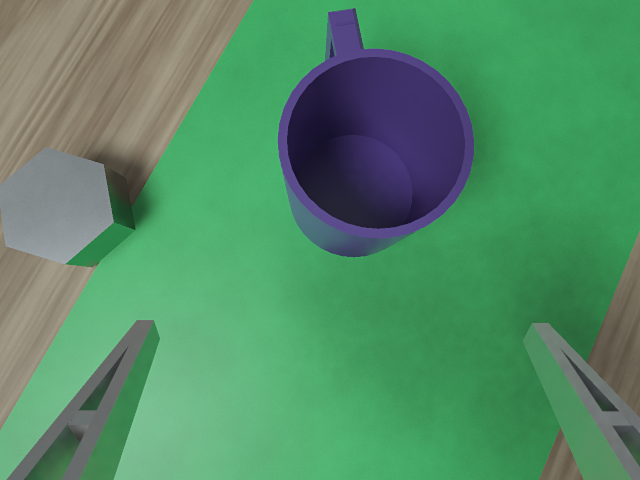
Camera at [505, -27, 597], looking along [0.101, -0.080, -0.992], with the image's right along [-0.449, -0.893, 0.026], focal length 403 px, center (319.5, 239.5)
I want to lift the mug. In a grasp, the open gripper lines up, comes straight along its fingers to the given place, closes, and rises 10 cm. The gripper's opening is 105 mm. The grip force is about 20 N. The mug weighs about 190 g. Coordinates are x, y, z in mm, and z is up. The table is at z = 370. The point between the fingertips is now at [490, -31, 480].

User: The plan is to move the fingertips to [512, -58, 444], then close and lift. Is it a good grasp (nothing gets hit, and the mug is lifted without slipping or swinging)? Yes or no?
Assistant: No

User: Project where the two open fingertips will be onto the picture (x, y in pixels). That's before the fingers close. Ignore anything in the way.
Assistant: [236, 236] and [509, 240]

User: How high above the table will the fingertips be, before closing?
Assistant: 74 mm
